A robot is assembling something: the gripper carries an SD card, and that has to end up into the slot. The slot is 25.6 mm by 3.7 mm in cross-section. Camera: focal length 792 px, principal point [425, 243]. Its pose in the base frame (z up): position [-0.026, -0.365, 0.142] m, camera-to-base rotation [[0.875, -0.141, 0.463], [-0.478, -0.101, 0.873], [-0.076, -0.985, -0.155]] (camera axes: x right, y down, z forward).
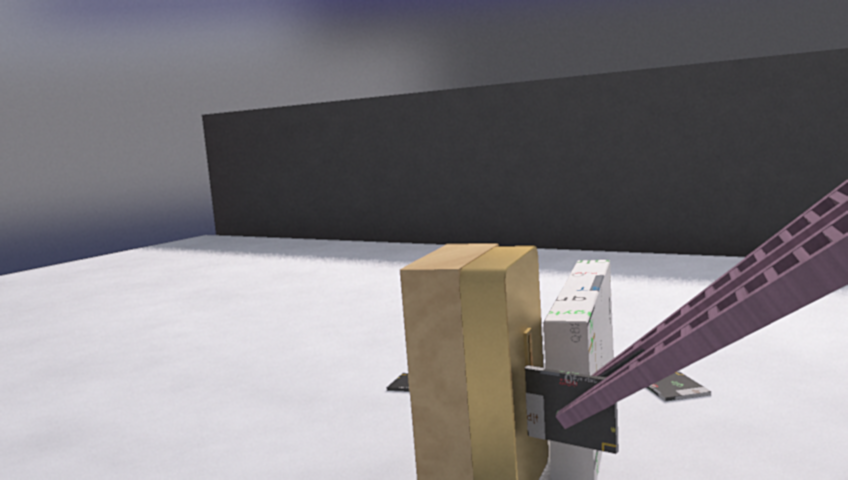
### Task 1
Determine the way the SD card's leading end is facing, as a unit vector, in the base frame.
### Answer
[-0.42, 0.91, 0.01]

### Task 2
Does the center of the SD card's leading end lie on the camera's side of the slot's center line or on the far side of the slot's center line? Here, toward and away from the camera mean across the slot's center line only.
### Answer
Camera's side

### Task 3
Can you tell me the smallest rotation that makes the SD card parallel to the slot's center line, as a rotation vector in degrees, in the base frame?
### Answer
[0, 0, 16]

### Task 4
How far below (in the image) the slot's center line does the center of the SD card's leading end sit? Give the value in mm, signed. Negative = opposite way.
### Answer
10.3

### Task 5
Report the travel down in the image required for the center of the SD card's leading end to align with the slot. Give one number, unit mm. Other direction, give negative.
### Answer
-10.3

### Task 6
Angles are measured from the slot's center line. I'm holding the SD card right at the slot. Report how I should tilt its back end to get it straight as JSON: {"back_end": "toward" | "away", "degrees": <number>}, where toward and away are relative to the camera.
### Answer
{"back_end": "away", "degrees": 15}

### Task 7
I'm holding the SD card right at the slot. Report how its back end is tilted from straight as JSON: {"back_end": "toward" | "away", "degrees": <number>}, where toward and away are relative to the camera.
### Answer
{"back_end": "toward", "degrees": 15}

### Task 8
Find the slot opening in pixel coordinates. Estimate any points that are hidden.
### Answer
[531, 370]

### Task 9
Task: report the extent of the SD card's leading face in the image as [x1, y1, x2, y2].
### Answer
[524, 365, 530, 435]

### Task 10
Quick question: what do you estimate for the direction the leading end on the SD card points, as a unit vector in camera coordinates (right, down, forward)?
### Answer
[-0.80, -0.04, 0.60]

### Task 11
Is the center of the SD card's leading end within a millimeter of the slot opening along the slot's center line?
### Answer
Yes

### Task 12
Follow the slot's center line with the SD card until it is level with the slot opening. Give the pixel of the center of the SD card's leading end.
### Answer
[526, 400]
